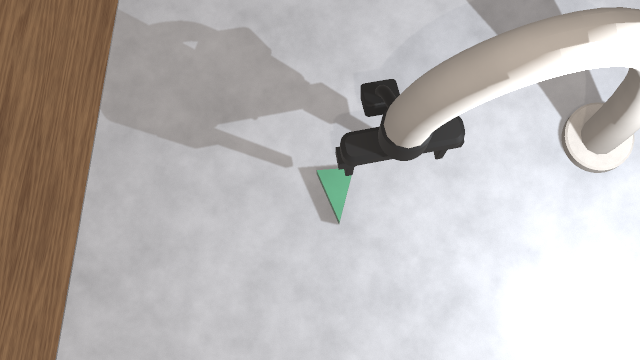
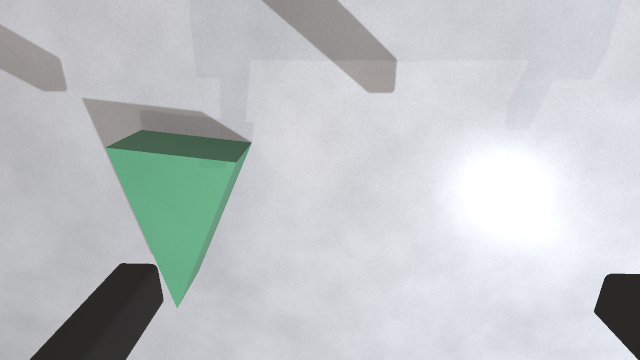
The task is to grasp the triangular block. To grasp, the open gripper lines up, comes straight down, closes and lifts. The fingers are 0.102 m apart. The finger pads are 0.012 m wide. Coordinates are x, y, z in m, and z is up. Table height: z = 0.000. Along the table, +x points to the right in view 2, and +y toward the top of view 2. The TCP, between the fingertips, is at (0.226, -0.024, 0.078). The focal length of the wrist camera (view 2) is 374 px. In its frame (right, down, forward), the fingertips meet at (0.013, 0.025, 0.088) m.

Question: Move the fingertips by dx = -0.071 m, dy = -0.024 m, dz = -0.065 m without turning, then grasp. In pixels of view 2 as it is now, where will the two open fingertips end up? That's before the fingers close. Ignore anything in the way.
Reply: (74, 231) and (309, 235)

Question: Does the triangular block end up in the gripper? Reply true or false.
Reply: true

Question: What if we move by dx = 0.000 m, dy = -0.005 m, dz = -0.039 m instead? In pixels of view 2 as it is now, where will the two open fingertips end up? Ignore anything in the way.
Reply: (213, 223) and (516, 228)
